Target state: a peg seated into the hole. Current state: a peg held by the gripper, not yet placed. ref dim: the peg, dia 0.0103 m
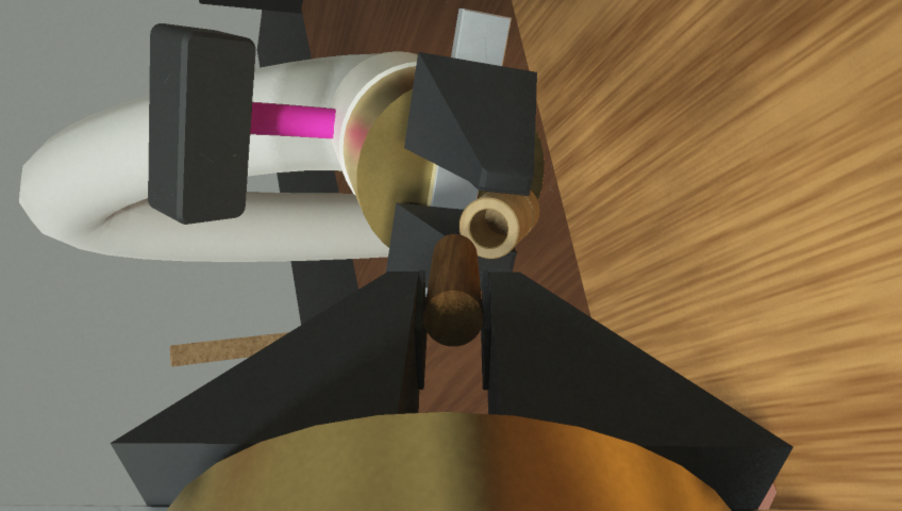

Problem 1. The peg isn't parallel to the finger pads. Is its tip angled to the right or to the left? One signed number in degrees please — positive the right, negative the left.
0
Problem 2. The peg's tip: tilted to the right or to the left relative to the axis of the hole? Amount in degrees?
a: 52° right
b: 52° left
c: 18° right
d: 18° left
d
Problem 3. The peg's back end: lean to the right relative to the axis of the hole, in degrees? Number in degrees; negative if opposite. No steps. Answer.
+18
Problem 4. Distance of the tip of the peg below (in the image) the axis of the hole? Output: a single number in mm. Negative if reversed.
+0.1
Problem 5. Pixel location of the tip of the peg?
(455, 255)
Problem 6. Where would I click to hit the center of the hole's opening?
(488, 228)
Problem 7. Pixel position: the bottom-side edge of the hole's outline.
(488, 248)
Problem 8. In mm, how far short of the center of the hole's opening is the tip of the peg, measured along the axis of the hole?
27.9 mm
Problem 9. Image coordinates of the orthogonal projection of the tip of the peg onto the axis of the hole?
(455, 255)
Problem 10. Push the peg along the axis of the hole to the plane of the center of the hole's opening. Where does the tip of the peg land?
(488, 229)
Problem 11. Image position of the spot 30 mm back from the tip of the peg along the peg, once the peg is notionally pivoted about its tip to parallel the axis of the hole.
(403, 296)
